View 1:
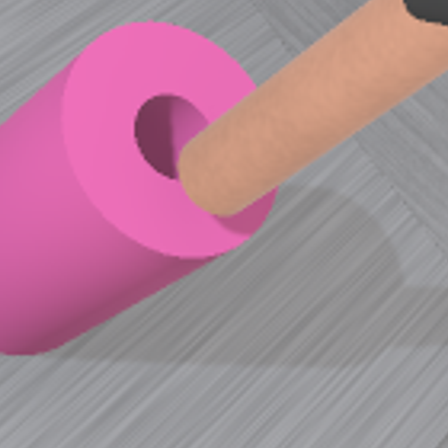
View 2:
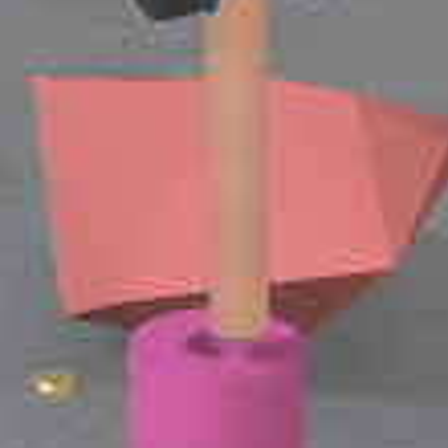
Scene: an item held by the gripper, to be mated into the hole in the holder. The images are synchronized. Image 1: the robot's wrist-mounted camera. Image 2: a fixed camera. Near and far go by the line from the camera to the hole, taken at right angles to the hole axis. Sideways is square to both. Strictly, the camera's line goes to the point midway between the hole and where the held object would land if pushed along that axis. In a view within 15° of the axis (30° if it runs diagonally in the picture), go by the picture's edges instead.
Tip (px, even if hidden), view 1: [212, 177]
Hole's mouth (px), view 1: [174, 136]
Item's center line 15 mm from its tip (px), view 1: [310, 105]
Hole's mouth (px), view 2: [216, 344]
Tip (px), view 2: [239, 331]
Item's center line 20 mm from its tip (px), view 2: [237, 171]
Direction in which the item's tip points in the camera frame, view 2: [-0.01, 0.86, 0.52]
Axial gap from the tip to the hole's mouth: 3.4 mm
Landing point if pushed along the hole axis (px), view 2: [239, 358]
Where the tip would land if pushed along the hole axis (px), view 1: [192, 190]
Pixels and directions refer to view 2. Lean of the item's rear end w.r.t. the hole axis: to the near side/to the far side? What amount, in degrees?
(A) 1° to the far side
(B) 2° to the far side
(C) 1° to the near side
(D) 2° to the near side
B
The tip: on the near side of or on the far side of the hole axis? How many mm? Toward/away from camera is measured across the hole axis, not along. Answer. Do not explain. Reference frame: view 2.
3.9 mm to the near side
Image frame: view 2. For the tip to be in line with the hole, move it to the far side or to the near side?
Far side
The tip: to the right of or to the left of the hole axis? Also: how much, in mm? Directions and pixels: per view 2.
2.8 mm right
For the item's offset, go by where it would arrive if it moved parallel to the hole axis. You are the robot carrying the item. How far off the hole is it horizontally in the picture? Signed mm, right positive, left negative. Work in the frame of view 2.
+2.8 mm
